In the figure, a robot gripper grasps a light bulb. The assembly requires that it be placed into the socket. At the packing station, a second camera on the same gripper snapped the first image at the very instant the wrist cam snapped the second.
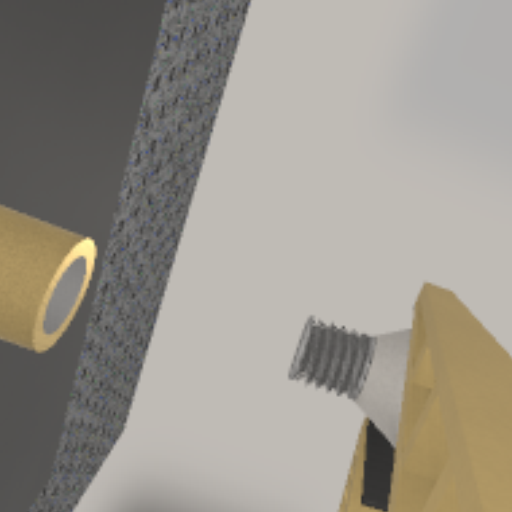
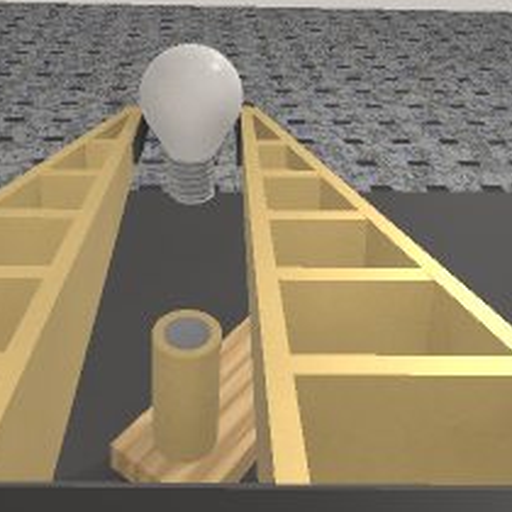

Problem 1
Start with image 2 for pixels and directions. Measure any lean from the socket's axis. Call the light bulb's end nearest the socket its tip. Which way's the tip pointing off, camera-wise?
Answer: Toward the camera.

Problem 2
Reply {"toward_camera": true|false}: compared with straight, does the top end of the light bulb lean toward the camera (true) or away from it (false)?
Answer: {"toward_camera": false}

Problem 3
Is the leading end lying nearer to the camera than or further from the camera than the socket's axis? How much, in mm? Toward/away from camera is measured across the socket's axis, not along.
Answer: further, 10.1 mm

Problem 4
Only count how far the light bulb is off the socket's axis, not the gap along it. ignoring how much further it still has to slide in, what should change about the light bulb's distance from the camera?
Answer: make it closer
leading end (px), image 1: [298, 346]
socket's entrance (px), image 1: [65, 295]
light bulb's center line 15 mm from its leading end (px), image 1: [380, 373]
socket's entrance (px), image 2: [187, 332]
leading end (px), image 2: [192, 194]
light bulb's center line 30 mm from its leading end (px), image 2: [191, 83]
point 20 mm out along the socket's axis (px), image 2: [188, 268]
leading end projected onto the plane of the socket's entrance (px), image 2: [190, 307]
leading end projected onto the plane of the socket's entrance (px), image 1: [94, 270]

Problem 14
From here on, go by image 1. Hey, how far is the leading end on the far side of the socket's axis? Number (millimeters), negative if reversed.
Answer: 8.7

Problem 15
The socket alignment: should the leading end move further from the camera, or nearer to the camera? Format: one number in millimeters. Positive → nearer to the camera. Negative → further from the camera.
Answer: 8.7

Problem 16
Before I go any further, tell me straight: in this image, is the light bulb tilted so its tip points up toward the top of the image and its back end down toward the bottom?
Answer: No

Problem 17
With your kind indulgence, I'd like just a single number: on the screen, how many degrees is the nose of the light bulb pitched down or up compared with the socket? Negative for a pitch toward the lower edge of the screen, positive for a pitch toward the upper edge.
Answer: -2°
